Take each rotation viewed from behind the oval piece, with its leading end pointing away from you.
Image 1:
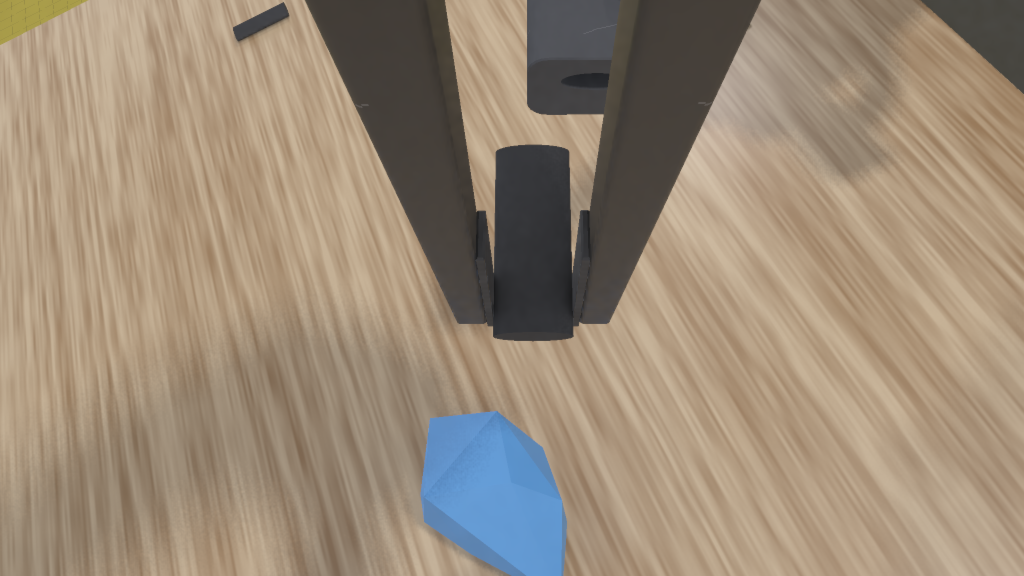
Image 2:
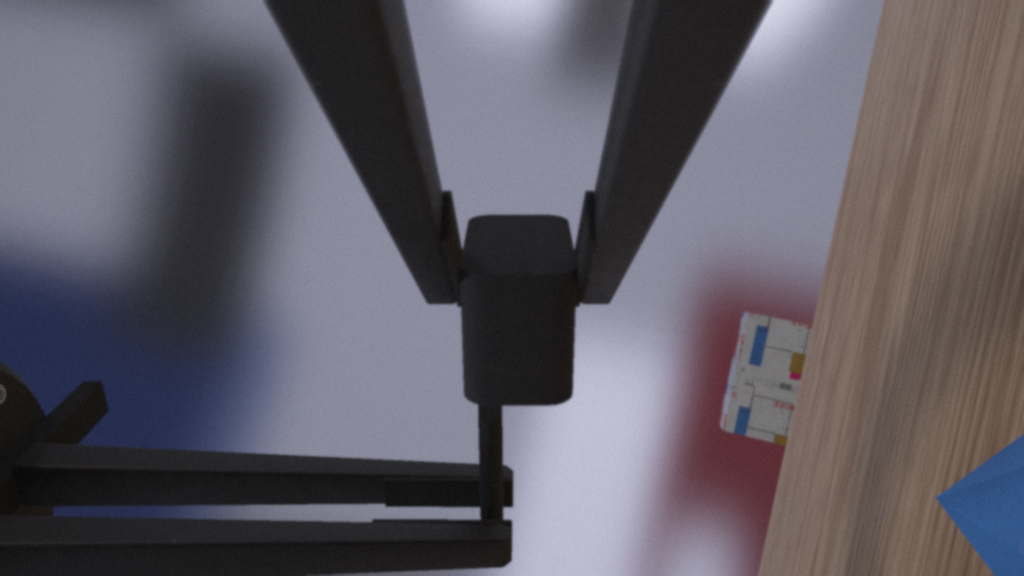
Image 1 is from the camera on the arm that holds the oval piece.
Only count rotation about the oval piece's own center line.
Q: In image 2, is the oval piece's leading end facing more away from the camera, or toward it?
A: Toward
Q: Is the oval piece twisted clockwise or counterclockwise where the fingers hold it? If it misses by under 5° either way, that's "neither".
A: neither
